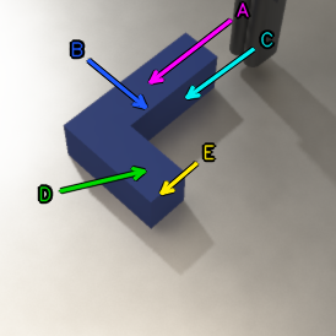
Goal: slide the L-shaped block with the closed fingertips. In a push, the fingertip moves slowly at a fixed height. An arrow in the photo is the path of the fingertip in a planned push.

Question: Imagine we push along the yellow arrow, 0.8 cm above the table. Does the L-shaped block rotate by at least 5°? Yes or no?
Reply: Yes
